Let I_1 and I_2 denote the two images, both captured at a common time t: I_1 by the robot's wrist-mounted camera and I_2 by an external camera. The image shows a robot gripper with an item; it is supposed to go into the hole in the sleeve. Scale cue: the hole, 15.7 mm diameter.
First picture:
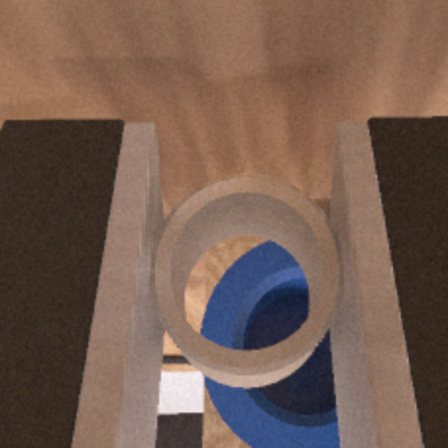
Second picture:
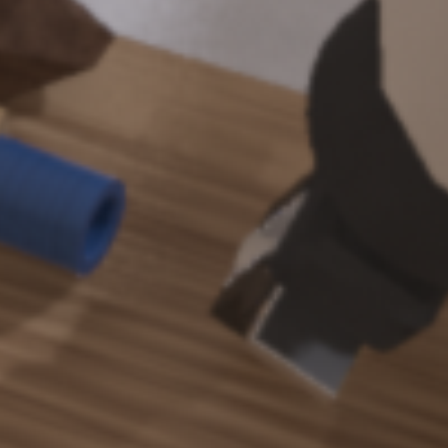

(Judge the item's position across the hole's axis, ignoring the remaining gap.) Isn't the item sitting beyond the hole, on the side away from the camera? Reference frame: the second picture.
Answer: Yes

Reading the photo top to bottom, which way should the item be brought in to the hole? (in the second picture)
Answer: Toward the bottom

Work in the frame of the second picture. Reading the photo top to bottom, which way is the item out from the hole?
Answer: Toward the top

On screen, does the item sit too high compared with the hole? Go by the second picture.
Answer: Yes
